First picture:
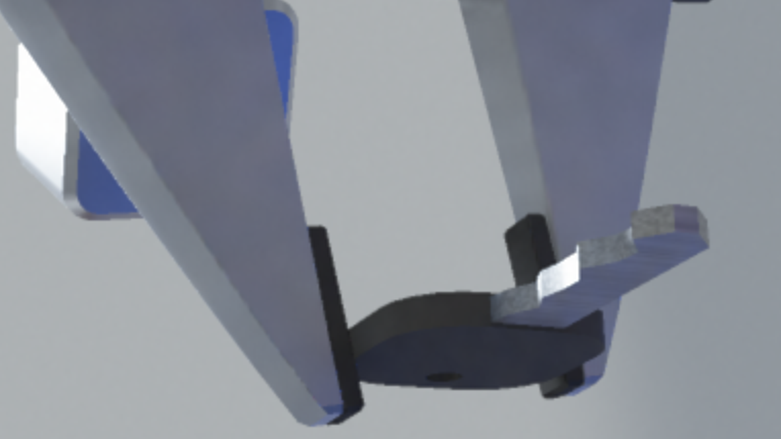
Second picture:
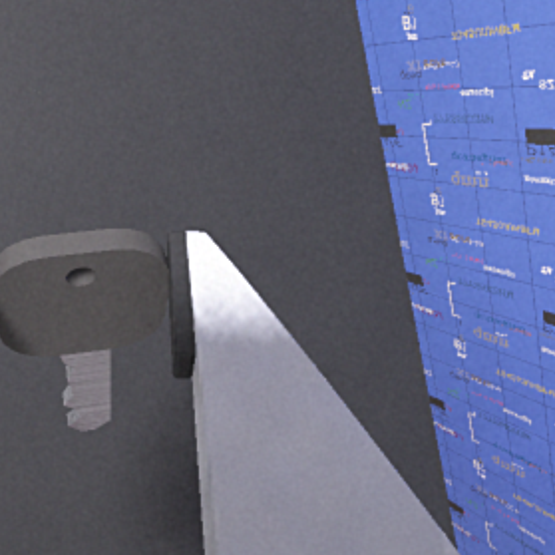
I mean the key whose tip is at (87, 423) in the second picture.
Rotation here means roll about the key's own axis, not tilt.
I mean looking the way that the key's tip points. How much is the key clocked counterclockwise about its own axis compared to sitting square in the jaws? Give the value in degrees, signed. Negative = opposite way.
9
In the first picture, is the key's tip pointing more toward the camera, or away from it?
Toward
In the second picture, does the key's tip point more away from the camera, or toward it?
Away
